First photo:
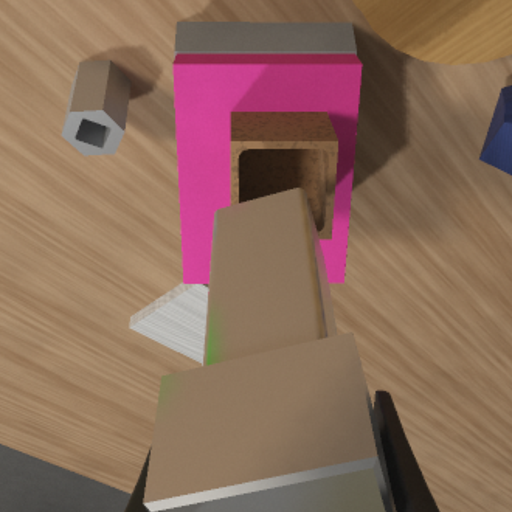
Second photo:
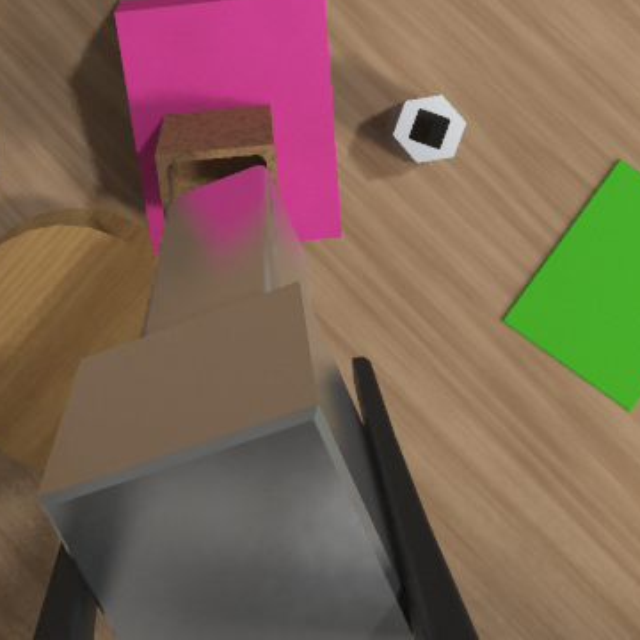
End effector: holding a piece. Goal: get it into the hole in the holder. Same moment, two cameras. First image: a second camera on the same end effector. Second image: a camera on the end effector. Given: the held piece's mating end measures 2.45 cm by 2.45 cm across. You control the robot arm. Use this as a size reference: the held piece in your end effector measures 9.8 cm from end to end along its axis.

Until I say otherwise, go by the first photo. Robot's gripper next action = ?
Tilt the piece's rear end 5° toward the viewer, pivoting on its leading end. Twist it 17° clockwise, as seen from its rear end. Shift the piece 5 mm to the right and 4 mm toward the viewer. Then slide it straight in.
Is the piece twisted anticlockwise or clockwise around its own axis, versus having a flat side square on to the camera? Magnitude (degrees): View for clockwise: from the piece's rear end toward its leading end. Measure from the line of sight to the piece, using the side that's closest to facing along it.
13° anticlockwise
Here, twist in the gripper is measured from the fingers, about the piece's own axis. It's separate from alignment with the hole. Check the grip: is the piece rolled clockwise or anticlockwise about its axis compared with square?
Anticlockwise
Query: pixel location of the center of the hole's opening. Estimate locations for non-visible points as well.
(282, 192)
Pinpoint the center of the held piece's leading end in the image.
(270, 237)
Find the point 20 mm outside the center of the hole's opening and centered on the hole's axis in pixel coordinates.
(287, 220)
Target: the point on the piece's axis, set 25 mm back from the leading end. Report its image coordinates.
(273, 290)
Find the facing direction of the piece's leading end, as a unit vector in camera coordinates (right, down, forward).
[0.00, -0.58, 0.81]
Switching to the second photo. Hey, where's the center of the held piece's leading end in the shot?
(235, 227)
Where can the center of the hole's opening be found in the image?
(220, 203)
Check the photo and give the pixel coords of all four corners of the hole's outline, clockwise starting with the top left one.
(165, 162), (265, 153), (274, 243), (178, 250)
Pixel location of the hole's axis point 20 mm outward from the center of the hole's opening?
(218, 242)
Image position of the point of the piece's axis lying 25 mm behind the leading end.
(235, 278)
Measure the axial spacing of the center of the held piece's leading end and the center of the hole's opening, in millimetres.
21
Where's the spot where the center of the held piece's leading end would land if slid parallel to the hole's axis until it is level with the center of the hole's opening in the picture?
(236, 186)
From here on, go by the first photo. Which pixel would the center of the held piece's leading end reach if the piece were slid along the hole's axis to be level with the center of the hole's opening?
(267, 206)
